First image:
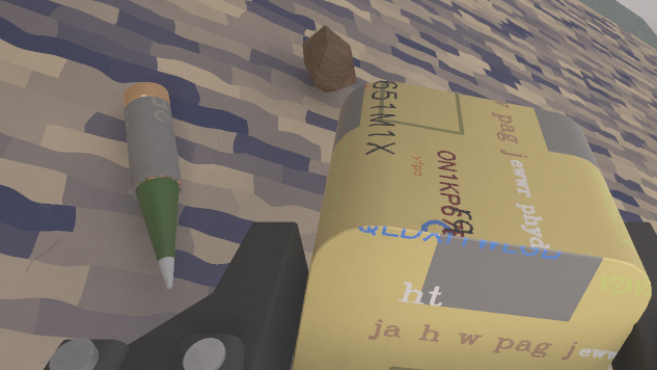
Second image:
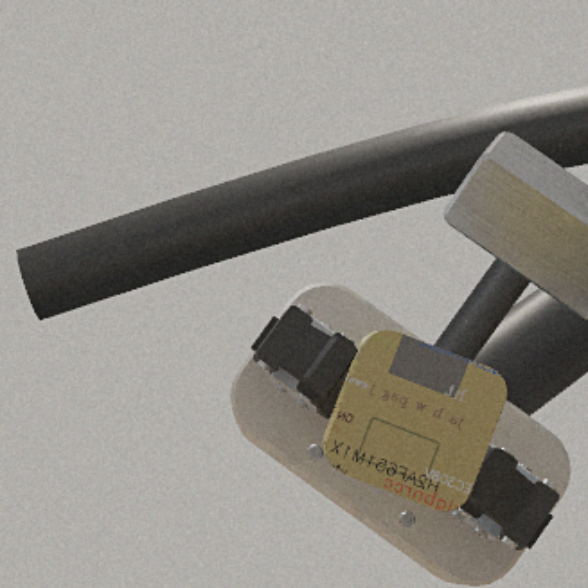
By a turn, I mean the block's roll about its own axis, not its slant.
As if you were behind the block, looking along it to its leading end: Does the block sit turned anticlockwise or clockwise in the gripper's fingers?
clockwise
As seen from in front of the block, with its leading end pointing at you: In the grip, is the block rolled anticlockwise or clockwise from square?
anticlockwise
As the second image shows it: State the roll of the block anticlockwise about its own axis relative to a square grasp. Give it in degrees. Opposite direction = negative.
14
